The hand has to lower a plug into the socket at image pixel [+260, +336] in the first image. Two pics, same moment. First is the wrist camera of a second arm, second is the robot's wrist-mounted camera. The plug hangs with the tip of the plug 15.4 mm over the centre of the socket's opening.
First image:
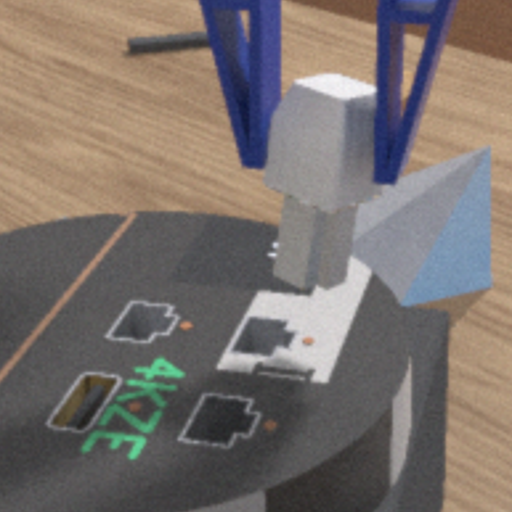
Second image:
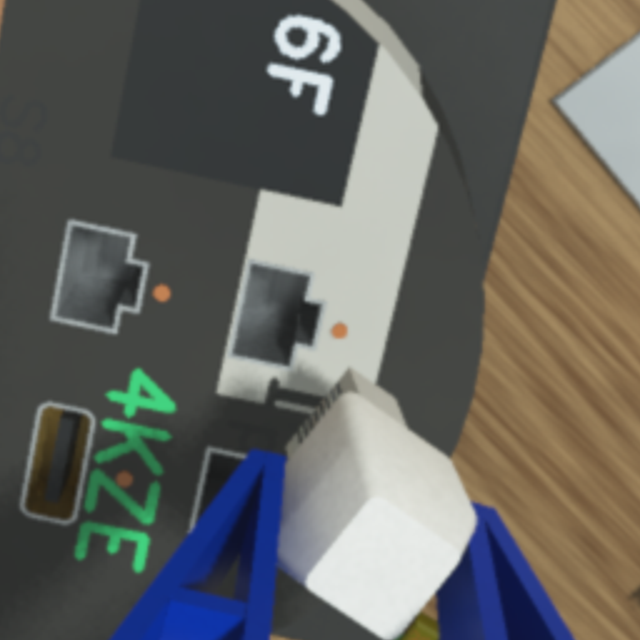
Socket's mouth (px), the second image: (270, 315)

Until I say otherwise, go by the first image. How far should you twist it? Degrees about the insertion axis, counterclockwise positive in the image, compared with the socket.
+26
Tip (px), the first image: (310, 275)
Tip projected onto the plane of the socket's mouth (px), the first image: (311, 355)

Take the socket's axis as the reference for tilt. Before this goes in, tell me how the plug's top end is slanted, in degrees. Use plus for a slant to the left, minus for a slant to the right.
-9°

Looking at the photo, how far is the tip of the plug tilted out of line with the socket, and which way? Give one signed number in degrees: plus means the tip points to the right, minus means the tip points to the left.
-9°

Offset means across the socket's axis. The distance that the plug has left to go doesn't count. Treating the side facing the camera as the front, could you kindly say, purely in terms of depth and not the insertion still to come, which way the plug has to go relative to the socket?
Toward the back
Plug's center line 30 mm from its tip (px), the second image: (378, 553)
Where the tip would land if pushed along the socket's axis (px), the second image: (344, 362)
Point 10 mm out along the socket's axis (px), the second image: (263, 349)
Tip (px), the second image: (340, 421)
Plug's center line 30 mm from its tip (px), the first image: (335, 103)

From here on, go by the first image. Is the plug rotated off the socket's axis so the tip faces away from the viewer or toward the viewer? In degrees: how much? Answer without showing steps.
Toward, 4°

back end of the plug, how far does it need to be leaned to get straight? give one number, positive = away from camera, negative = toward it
-4°

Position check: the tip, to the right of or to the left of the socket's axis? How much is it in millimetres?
Right, 9 mm

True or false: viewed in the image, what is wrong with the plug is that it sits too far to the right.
True
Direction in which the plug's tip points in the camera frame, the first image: [-0.11, 0.94, 0.31]
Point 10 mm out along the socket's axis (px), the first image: (258, 285)

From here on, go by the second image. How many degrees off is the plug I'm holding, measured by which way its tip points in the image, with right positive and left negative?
-8°

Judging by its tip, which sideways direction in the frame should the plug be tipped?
Right
